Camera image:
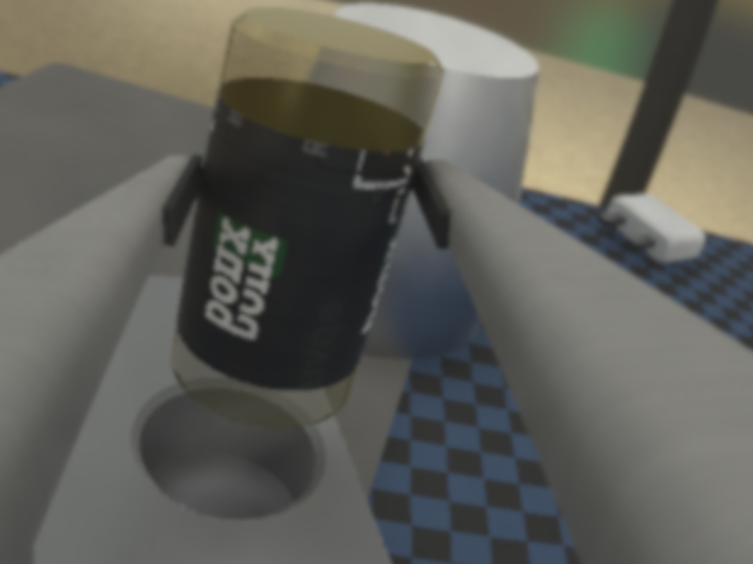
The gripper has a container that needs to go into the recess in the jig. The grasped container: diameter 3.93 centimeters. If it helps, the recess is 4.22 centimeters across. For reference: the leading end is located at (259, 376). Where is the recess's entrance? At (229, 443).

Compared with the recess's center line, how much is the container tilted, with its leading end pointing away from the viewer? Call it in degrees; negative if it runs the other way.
-6
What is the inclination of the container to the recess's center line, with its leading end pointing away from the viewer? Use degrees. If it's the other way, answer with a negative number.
-6
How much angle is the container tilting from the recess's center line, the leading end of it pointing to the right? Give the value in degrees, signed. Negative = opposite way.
-1
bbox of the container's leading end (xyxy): [178, 330, 338, 428]
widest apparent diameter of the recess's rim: 180 px
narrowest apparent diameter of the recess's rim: 127 px
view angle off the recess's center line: 44°
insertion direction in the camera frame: [-0.21, 0.87, 0.45]
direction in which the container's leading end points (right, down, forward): [-0.23, 0.90, 0.36]
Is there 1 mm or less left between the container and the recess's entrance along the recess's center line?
no
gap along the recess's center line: 2.2 cm
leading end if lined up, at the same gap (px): (242, 372)
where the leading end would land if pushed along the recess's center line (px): (245, 446)
